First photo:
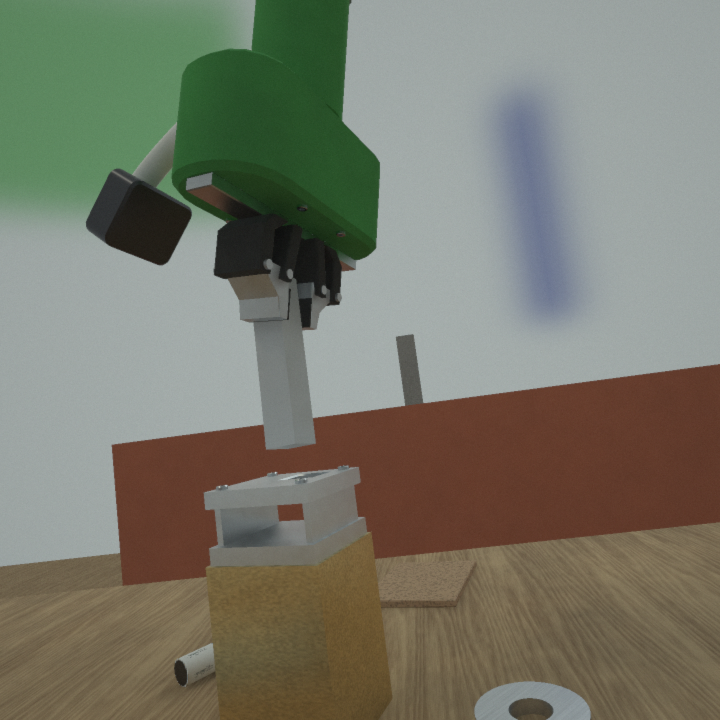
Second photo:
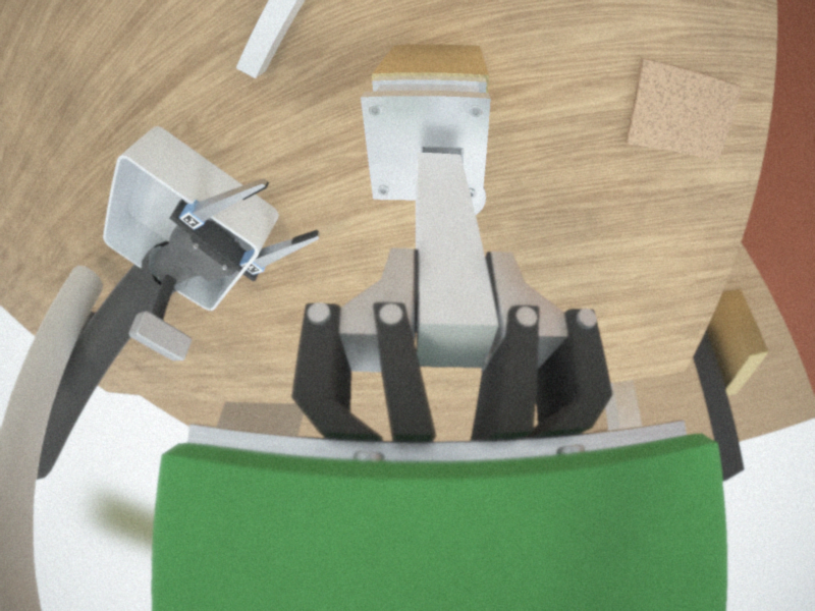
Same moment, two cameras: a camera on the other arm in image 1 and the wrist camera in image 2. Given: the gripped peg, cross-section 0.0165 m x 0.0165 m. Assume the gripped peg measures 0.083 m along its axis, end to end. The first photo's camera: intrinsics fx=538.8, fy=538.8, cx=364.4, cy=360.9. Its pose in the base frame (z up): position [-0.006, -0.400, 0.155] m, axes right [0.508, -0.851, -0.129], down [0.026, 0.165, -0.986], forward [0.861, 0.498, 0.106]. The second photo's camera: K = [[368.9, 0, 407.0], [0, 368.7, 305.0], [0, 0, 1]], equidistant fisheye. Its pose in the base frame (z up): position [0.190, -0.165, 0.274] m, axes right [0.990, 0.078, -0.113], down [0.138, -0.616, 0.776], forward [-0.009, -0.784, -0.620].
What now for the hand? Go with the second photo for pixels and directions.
Tilt the gripped peg's back end 6° left and 4° farther from the camera, pivoting on its tip. Roll it 4° counterclockwise, as seen from its back end. Move the gripped peg 1.4 mm right and 4.7 mm farther from the camera. Then slide it straight in.
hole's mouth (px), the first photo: [304, 475]
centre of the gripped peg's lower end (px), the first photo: [291, 446]
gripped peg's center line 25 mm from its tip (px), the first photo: [285, 393]
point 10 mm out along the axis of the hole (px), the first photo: [302, 454]
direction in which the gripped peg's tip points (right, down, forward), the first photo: [0.14, 0.97, -0.22]
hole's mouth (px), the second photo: [441, 165]
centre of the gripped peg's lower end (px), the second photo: [437, 172]
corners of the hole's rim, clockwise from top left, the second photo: [421, 147], [462, 149], [460, 182], [422, 181]
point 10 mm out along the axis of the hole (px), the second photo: [440, 177]
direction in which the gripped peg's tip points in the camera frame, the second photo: [0.01, -0.74, 0.67]
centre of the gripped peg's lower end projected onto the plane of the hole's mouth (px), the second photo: [439, 155]
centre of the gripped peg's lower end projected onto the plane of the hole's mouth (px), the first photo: [294, 476]
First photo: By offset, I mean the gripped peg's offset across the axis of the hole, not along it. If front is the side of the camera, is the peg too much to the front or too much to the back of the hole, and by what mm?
Too much to the back, 1.6 mm.
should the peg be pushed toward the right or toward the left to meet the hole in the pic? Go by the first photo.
toward the right
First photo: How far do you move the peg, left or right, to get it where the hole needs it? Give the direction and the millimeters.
4.7 mm right
